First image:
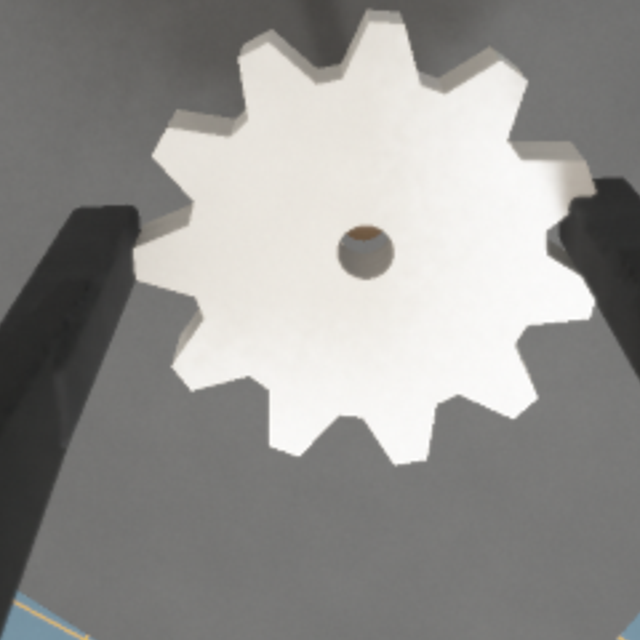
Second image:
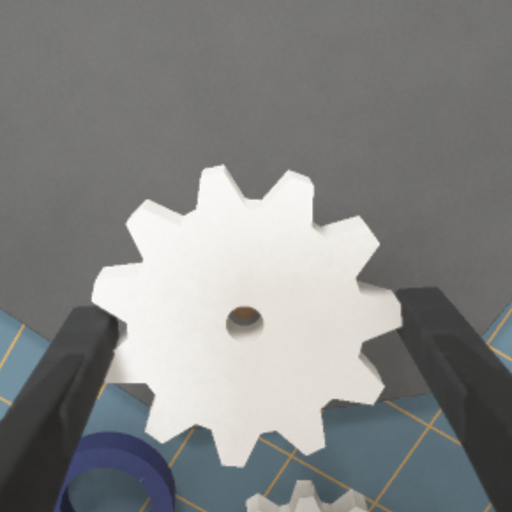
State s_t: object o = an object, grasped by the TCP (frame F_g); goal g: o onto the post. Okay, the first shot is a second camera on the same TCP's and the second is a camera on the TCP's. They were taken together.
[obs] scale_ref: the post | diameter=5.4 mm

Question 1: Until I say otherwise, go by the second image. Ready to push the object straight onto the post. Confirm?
Yes. It's lined up and straight, so slide it straight on.
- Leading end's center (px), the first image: (363, 227)
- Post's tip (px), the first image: (363, 221)
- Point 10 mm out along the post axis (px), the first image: (366, 253)
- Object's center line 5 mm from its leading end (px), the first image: (364, 243)
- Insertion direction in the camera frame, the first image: [0.04, -0.19, 0.98]
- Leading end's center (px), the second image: (244, 308)
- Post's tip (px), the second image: (244, 306)
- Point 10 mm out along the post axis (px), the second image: (244, 326)
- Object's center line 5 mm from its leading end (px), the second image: (244, 318)
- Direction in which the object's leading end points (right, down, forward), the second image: [0.03, -0.18, 0.98]
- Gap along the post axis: 1.5 mm
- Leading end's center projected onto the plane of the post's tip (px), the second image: (244, 305)
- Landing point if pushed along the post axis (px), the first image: (363, 223)

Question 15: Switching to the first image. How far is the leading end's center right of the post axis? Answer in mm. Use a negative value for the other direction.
-0.1
